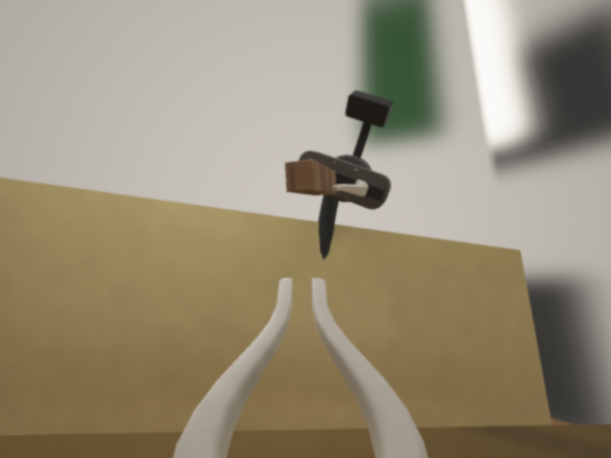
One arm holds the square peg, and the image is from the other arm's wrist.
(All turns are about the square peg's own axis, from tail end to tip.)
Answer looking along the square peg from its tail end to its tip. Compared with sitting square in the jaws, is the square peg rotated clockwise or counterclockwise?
Clockwise
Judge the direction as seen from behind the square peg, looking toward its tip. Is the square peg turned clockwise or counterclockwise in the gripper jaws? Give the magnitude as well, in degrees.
Clockwise, 24 degrees
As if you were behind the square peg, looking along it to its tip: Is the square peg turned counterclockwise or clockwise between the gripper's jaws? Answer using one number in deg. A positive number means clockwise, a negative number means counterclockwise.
+24
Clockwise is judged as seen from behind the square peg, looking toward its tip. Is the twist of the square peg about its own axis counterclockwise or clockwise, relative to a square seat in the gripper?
Clockwise
